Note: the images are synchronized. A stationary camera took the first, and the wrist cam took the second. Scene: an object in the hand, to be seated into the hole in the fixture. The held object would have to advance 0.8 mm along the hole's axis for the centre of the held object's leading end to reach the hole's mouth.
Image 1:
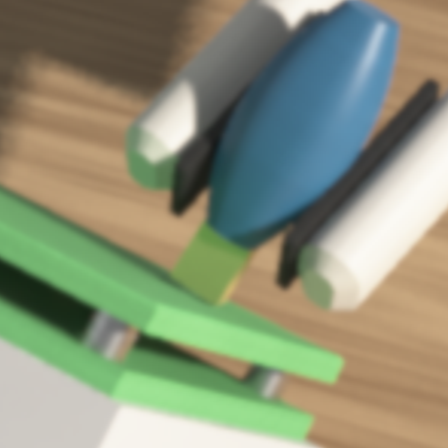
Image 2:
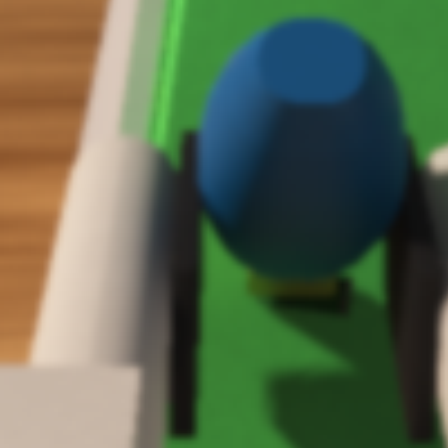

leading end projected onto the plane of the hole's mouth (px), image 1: (193, 296)
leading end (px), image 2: (290, 280)
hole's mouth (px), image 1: (184, 291)
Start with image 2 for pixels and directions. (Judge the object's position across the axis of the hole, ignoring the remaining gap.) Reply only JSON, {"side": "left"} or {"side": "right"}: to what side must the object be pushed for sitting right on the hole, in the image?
{"side": "right"}
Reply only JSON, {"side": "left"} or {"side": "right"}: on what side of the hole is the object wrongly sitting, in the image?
{"side": "left"}
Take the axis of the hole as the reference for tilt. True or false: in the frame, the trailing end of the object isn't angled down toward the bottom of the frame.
True
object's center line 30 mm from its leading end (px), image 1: (331, 76)
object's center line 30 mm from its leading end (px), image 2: (306, 119)
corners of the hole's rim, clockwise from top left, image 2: (263, 265), (351, 278), (347, 315), (258, 301)
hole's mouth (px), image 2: (305, 290)
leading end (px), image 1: (196, 289)
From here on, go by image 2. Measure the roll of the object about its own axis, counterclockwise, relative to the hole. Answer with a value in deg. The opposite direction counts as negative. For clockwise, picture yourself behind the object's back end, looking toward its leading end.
6
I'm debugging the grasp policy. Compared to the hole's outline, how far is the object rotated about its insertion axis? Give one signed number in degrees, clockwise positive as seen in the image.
-6°
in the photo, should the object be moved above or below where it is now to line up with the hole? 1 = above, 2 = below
2
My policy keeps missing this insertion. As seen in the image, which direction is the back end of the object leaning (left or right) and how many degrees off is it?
Left, 8 degrees
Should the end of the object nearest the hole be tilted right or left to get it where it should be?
left
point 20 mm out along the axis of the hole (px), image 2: (357, 253)
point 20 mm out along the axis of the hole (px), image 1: (262, 139)
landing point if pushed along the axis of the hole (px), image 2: (288, 281)
